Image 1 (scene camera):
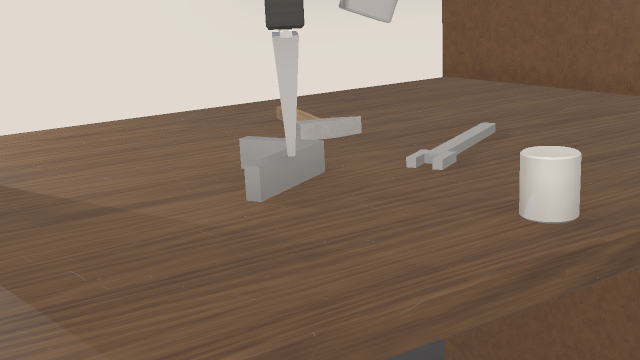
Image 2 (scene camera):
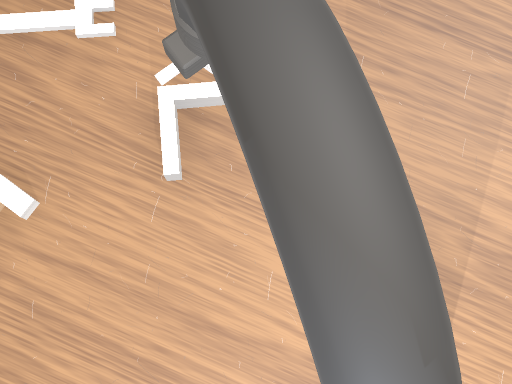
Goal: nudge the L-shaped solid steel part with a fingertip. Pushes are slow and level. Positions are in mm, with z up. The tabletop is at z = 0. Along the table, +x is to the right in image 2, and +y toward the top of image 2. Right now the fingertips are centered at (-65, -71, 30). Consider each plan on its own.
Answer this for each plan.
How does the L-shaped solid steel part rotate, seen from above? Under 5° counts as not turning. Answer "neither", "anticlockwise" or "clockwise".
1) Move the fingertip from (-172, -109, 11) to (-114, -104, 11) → neither
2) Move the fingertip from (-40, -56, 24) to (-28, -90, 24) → clockwise
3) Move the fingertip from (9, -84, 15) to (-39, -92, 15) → neither
